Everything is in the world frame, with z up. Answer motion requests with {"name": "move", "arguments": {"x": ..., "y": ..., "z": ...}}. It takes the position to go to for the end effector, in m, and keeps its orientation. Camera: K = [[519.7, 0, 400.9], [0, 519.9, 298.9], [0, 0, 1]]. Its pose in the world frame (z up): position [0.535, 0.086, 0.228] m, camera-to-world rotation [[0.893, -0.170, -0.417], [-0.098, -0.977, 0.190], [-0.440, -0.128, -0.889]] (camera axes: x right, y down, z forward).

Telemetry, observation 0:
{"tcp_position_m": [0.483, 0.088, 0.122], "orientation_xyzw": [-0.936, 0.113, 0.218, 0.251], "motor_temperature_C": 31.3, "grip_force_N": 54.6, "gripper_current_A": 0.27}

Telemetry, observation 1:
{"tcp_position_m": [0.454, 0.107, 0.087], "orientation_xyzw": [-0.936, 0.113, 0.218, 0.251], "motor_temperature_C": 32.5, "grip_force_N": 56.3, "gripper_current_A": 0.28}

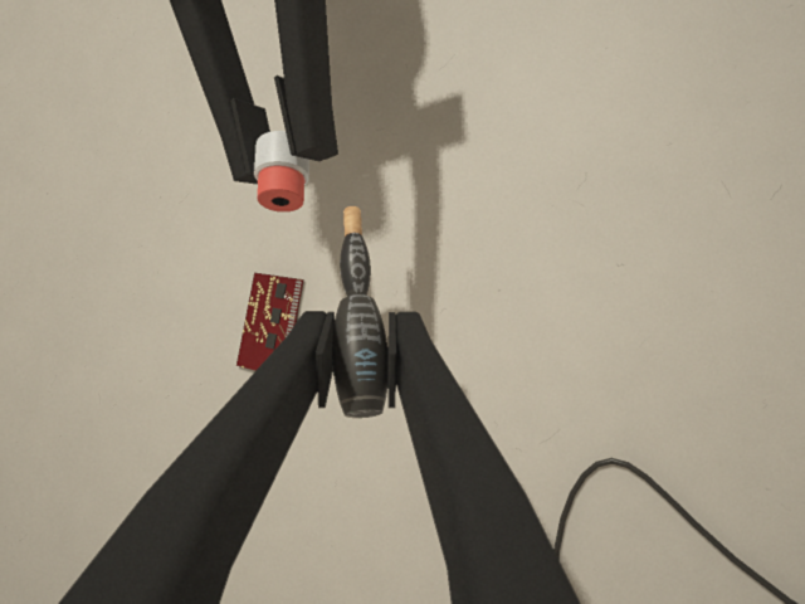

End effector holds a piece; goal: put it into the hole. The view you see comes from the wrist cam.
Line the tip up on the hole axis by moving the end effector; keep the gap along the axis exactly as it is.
{"name": "move", "arguments": {"x": 0.425, "y": 0.107, "z": 0.090}}

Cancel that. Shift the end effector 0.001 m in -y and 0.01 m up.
{"name": "move", "arguments": {"x": 0.454, "y": 0.106, "z": 0.097}}
